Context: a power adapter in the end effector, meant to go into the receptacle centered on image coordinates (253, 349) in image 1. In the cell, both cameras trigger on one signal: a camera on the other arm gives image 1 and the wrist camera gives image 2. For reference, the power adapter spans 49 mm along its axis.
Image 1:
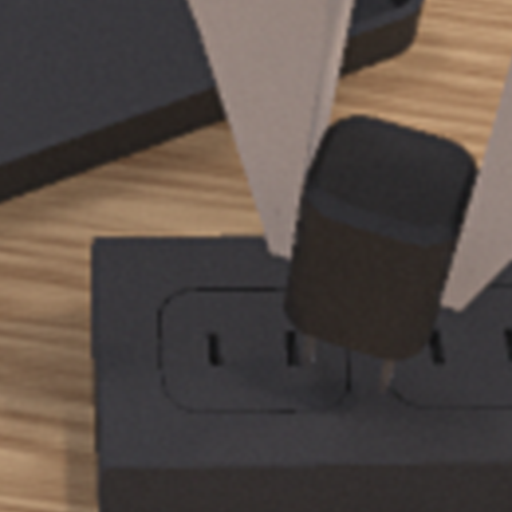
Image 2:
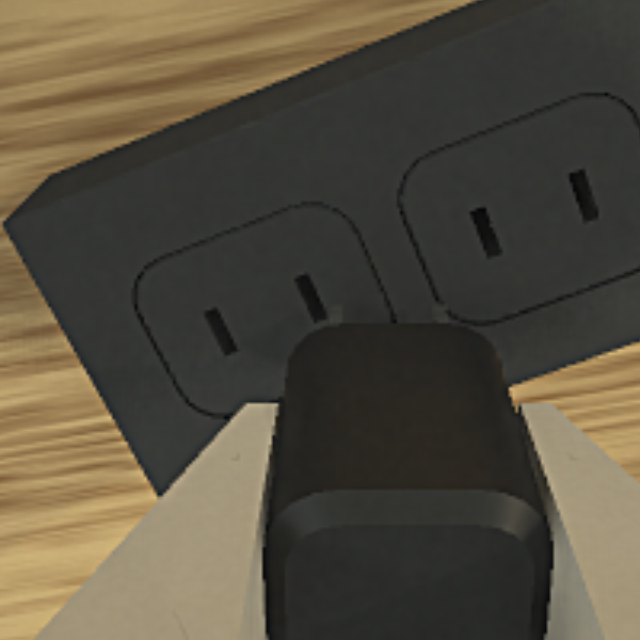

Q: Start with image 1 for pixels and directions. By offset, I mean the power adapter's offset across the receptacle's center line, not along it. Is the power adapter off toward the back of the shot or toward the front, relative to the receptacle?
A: Toward the front
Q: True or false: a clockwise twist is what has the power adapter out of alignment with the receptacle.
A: True
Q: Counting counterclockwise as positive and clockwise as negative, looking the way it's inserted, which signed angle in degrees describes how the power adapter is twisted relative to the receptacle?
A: -22.2°
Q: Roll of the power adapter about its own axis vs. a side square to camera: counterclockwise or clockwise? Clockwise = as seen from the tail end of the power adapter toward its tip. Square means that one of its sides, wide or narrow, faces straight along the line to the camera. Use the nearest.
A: Clockwise
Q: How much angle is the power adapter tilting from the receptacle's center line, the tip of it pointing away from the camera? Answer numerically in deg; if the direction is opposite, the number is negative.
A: 0.8
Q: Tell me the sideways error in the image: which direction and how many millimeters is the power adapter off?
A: Right, 15 mm
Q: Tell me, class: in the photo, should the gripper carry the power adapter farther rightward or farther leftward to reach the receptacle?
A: It should carry it farther leftward.
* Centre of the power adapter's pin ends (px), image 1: [347, 366]
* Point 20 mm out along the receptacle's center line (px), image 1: [265, 274]
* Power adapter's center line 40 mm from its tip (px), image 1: [385, 209]
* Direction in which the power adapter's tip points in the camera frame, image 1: [-0.04, 0.49, 0.87]
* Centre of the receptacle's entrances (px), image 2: [265, 315]
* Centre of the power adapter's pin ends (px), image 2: [387, 326]
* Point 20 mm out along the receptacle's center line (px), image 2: [249, 394]
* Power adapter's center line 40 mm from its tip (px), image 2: [403, 536]
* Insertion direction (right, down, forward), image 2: [0.00, -0.35, 0.94]
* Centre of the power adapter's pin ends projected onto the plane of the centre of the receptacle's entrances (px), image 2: [386, 315]
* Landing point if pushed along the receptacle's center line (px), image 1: [345, 377]
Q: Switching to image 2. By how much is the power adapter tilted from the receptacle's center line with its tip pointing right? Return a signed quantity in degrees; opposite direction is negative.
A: -0.1
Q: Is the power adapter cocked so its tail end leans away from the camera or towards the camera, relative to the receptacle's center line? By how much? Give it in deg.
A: Away, 0.8°
